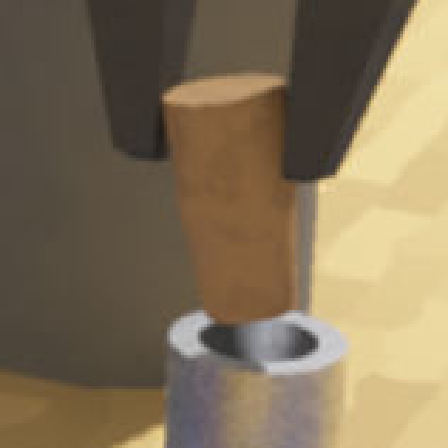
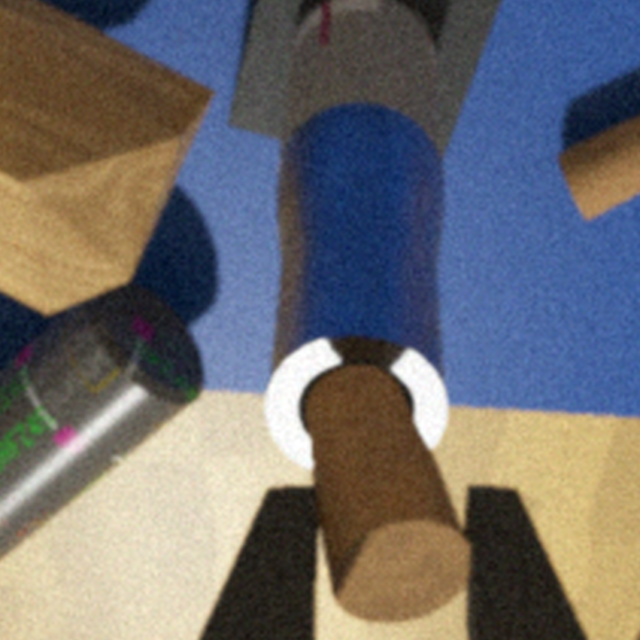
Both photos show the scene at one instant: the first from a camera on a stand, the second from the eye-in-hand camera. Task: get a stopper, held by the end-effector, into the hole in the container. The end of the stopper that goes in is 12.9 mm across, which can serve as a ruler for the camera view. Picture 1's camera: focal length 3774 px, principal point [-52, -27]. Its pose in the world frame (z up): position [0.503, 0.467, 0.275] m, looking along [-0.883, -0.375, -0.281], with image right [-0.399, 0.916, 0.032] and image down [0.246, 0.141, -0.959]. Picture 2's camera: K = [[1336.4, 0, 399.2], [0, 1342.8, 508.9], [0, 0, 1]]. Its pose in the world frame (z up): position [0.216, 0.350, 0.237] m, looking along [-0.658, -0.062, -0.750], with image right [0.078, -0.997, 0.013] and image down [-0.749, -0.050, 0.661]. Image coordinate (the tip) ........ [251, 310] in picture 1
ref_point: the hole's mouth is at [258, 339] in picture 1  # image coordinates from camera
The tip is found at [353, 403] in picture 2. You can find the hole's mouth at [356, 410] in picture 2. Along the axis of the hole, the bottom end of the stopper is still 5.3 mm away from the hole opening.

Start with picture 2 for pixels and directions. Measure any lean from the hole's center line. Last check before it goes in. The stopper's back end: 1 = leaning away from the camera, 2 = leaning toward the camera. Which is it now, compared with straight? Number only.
1

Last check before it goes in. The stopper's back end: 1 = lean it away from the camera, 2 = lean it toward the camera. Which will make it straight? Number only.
2

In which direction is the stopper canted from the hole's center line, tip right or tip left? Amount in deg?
left, 11°

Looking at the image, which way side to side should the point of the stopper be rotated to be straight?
Right

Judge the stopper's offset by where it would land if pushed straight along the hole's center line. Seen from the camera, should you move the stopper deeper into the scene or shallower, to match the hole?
Deeper

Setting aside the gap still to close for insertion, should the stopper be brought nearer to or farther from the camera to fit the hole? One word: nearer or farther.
farther
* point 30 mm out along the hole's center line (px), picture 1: [273, 86]
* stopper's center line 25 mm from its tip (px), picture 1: [224, 92]
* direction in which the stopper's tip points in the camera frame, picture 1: [0.13, 0.98, 0.17]
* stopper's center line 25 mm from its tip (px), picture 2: [401, 572]
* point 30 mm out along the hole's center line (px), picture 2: [353, 602]
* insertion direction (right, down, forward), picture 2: [-0.01, -0.66, 0.75]
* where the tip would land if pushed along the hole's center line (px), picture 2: [354, 373]
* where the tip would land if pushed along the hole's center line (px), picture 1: [248, 355]
